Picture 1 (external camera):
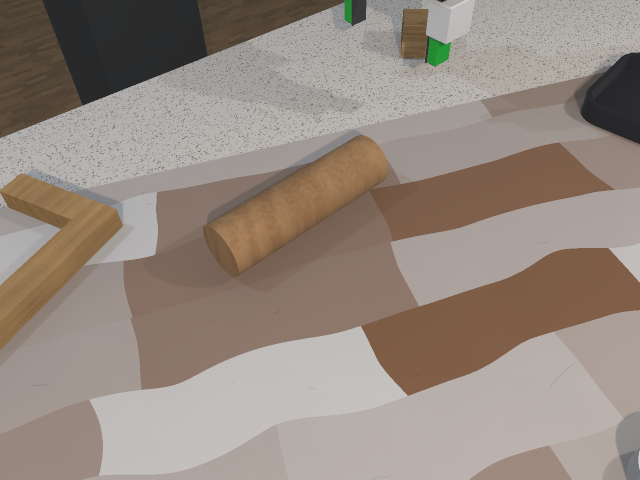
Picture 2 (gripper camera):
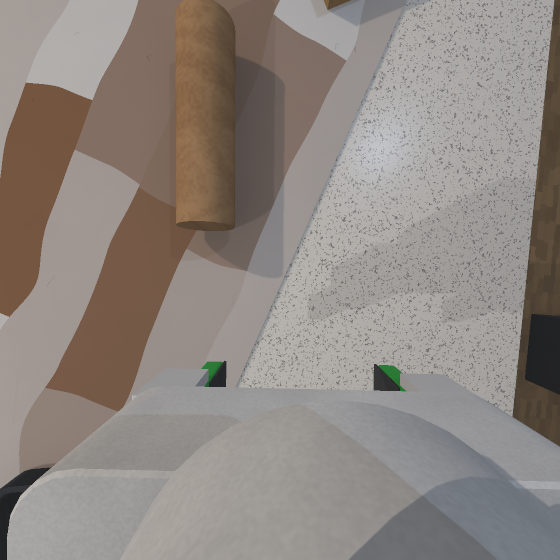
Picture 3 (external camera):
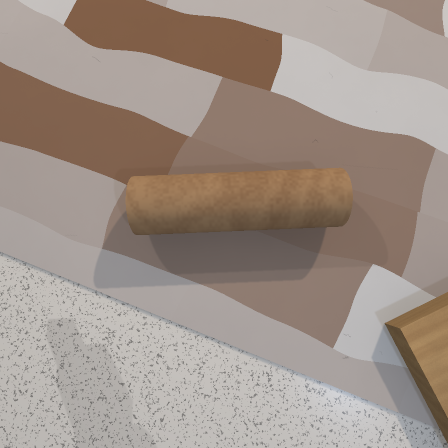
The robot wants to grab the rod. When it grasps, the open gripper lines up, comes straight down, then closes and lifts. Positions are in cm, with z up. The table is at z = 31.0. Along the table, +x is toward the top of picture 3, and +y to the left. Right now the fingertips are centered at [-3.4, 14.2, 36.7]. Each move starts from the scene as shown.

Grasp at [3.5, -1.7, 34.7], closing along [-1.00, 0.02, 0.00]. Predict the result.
It slips out as the fingers close.

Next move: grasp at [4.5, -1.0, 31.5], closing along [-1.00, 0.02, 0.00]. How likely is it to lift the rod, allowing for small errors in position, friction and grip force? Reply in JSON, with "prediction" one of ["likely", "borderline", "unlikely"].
{"prediction": "likely"}

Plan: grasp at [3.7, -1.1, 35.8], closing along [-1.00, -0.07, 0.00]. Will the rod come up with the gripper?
No.
